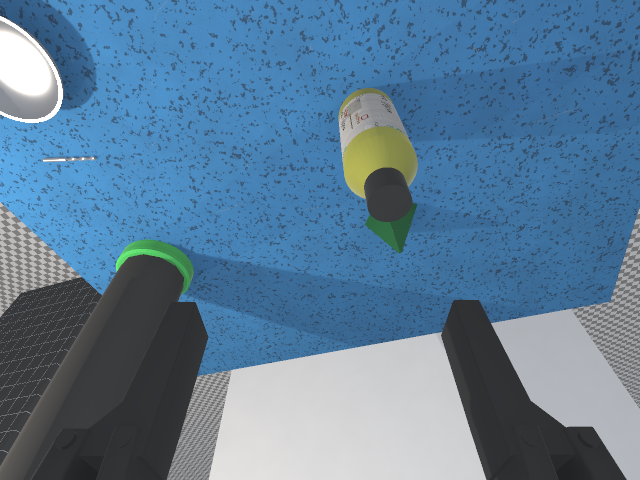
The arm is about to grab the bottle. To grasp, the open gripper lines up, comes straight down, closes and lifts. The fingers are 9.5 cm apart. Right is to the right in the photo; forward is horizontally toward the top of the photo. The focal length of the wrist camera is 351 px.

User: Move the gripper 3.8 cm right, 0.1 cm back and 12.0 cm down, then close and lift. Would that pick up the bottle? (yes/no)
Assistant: yes
